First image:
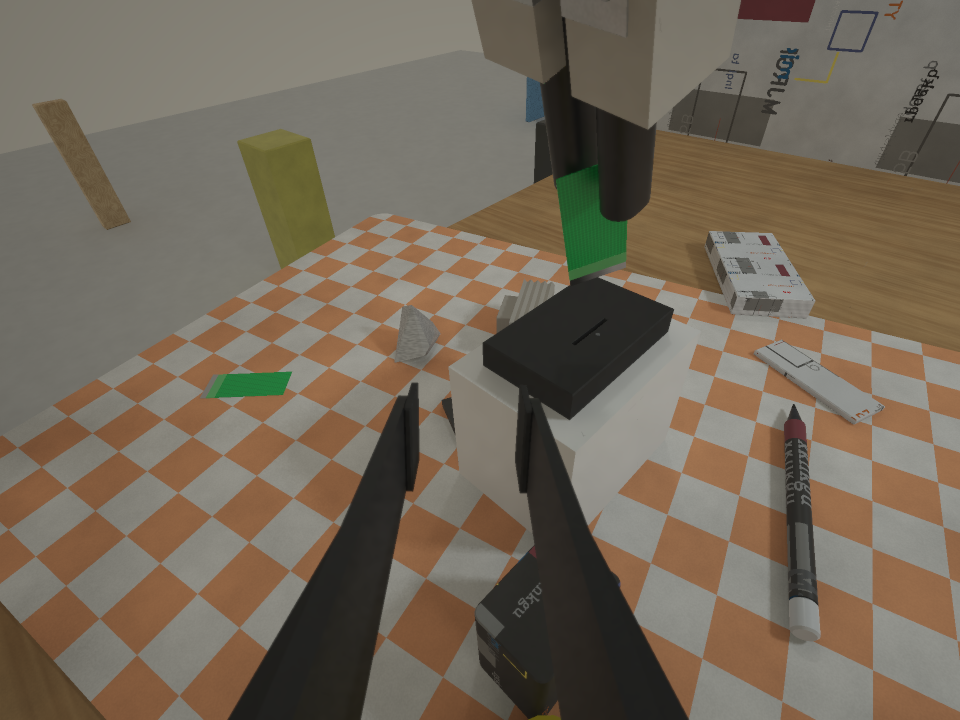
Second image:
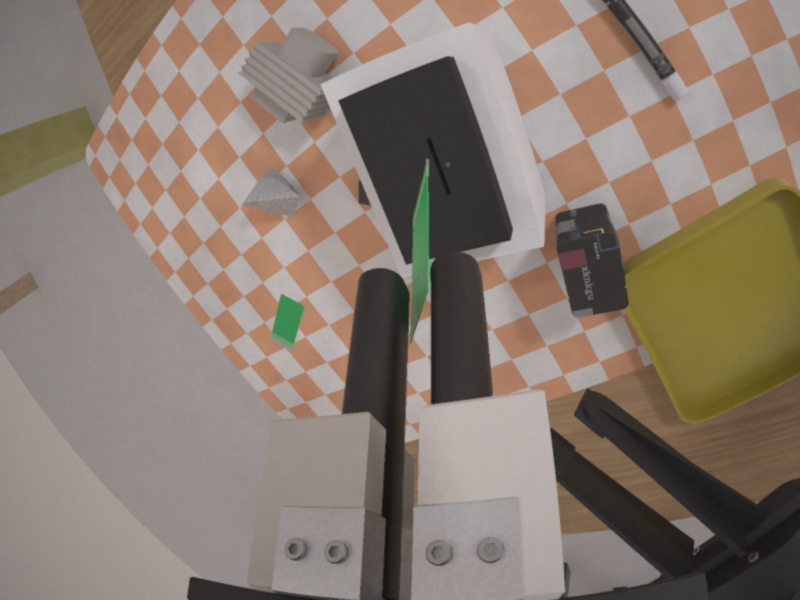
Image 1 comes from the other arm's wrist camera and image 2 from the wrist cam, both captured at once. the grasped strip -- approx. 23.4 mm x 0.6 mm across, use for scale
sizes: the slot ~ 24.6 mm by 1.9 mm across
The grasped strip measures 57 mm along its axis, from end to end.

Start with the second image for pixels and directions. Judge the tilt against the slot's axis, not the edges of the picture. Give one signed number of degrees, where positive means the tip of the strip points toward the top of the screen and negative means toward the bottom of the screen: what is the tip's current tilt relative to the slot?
19.2

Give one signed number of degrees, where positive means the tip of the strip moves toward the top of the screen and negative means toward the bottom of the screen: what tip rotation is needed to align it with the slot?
-19.2

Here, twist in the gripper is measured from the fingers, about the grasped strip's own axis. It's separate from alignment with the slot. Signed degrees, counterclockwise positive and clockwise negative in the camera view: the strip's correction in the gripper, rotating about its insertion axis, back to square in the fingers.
28.4°

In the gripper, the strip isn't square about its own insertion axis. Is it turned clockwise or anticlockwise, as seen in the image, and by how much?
clockwise, 28.4°

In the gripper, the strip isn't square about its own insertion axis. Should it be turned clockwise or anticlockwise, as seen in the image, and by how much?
anticlockwise, 28.4°

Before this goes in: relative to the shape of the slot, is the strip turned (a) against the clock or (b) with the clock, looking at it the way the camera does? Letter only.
b

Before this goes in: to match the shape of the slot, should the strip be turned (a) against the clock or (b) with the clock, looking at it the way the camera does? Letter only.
a

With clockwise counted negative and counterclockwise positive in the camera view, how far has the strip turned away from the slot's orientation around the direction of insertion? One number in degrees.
-34.8°

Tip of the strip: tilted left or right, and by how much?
Left by 14.0°

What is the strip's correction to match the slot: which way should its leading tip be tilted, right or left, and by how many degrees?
Right, 14.0 degrees

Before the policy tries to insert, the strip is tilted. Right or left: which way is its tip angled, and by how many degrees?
Left, 14.0 degrees
